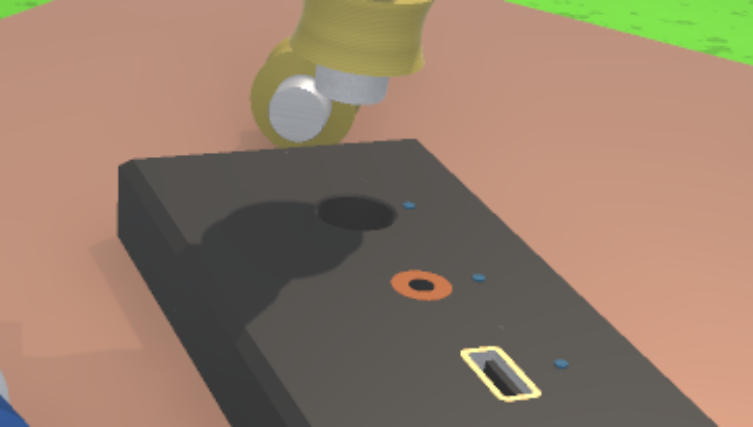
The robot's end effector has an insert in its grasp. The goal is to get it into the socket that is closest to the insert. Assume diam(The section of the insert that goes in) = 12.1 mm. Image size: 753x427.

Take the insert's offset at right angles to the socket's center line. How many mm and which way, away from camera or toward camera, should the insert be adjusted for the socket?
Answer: 2.2 mm toward the camera.
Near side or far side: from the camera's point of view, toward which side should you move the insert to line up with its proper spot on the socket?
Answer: Near side
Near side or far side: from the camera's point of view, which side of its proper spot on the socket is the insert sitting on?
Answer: Far side
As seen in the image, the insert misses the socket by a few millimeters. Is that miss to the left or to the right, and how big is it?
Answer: To the left, 3.6 mm
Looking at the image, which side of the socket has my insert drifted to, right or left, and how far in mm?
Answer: Left, 3.6 mm
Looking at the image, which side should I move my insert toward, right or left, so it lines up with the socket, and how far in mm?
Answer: Right, 3.6 mm
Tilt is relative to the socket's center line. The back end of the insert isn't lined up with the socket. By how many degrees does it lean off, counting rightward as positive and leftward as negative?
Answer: +3°
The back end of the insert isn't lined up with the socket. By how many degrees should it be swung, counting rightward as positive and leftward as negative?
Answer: -3°
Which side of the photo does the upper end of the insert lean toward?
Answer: The right.
